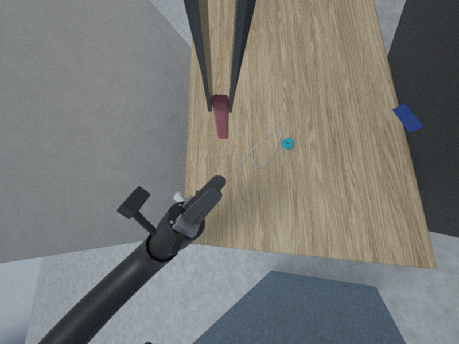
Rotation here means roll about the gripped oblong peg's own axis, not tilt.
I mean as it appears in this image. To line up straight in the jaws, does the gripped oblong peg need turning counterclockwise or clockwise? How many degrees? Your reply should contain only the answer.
counterclockwise, 1 degree
